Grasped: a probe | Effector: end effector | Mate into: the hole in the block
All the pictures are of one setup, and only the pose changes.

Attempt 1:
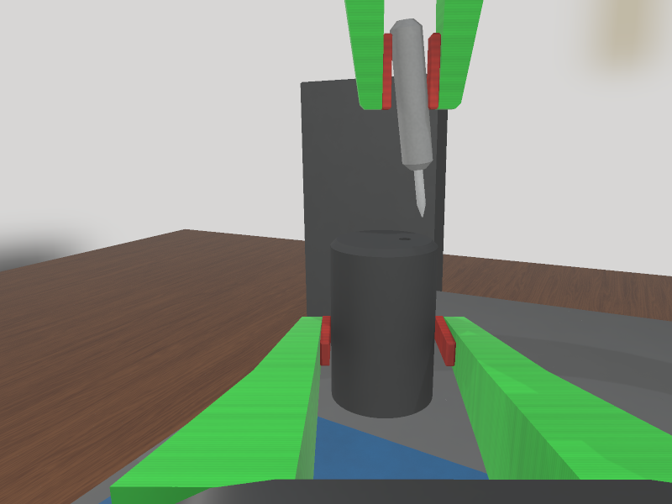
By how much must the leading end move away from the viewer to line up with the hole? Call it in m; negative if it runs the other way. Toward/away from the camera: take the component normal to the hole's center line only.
-0.0081
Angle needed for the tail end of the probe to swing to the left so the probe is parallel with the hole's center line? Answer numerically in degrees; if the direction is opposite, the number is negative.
-6.5
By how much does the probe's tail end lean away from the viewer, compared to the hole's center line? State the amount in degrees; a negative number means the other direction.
-6.0
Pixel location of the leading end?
[422, 216]
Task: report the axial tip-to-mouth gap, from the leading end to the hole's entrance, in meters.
0.0051 m

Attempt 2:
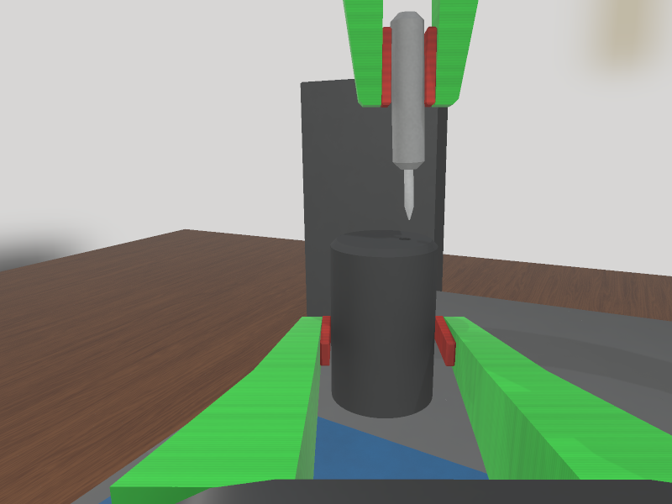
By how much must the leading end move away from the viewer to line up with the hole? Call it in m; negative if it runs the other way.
-0.0004
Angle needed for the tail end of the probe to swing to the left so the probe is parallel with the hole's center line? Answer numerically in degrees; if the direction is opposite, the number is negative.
-2.0
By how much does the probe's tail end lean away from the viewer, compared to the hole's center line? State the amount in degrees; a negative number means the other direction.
-2.3
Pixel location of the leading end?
[409, 220]
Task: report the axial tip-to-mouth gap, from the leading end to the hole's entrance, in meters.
0.0054 m
